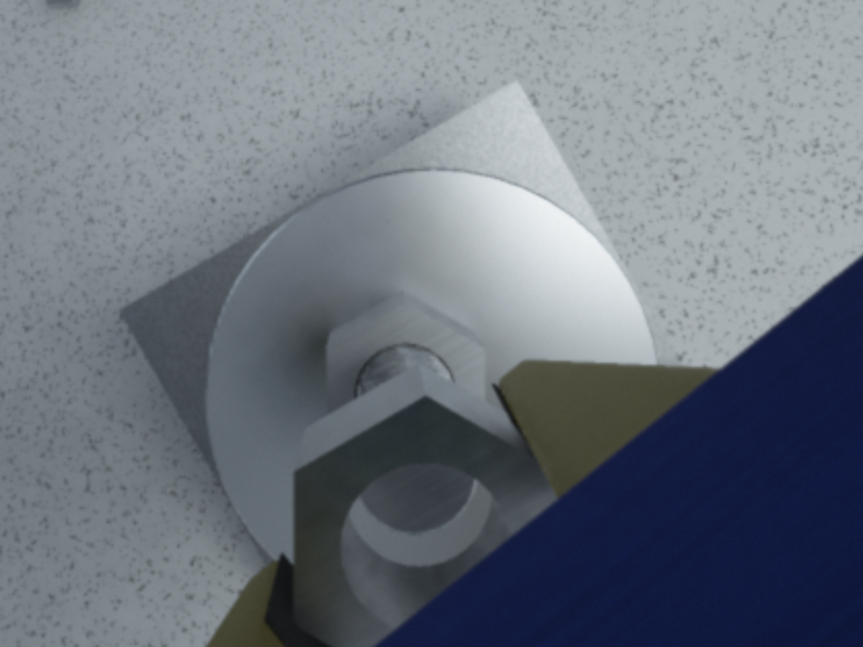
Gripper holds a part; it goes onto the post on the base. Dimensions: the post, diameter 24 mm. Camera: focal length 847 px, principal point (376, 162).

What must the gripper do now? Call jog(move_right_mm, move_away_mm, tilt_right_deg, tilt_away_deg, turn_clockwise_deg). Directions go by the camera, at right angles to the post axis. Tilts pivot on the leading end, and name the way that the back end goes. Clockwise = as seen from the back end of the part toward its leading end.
jog(-0.2, 0.1, 0, 0, 0)
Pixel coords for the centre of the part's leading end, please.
(418, 493)
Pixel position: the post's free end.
(414, 472)
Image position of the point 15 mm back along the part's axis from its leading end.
(423, 531)
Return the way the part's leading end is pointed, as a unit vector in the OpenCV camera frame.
[0.00, 0.00, 1.00]
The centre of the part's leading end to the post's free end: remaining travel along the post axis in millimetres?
10.0 mm
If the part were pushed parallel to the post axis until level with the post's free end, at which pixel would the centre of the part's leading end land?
(416, 471)
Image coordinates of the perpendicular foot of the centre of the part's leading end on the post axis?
(417, 493)
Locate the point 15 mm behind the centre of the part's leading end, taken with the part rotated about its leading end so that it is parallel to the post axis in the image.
(423, 531)
